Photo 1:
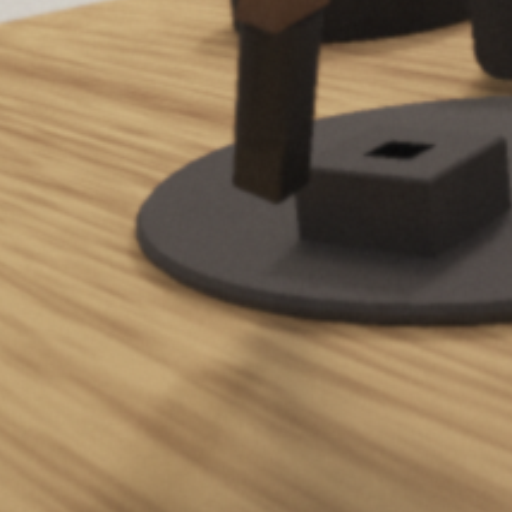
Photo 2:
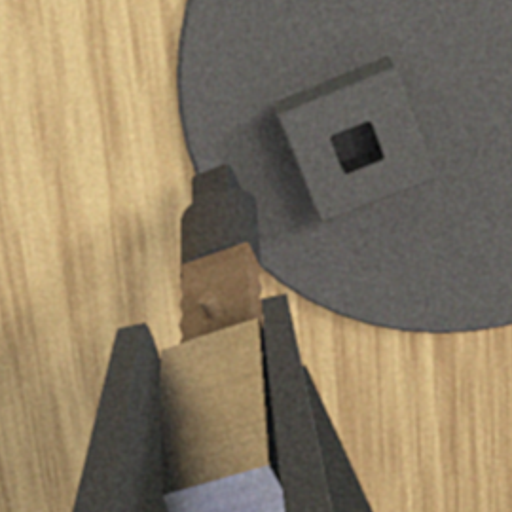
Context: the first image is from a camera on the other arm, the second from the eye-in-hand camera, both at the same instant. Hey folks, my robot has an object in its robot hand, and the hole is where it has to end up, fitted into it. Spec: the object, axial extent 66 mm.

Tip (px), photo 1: (270, 184)
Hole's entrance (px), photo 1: (399, 150)
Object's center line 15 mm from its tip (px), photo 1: (279, 62)
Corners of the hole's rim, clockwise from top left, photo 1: (360, 155), (390, 140), (437, 144), (409, 160)
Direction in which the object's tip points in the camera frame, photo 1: [-0.04, 0.91, 0.41]
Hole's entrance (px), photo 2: (357, 147)
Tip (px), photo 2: (217, 185)
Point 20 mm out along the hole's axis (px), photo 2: (374, 184)
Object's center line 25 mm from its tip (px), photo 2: (220, 284)
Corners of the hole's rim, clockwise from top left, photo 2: (328, 136), (371, 119), (386, 159), (344, 175)
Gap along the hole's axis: 2 mm
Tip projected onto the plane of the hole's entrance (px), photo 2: (217, 181)
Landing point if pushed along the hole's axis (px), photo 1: (272, 201)
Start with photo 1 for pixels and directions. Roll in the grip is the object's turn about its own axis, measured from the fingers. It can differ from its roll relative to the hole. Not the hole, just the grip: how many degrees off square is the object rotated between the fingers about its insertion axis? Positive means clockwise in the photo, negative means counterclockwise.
-11°
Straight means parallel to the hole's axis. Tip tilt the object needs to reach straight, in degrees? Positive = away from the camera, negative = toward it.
-14°
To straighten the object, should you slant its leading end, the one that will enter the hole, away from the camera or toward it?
toward
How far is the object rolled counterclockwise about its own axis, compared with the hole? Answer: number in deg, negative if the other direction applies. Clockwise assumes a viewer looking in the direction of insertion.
1
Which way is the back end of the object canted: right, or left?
It's canted right.
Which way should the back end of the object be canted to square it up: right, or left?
It should be canted left.
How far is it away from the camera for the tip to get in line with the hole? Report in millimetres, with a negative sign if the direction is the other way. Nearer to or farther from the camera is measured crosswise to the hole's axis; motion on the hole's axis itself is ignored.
16
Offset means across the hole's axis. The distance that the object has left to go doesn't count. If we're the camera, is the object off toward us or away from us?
toward us
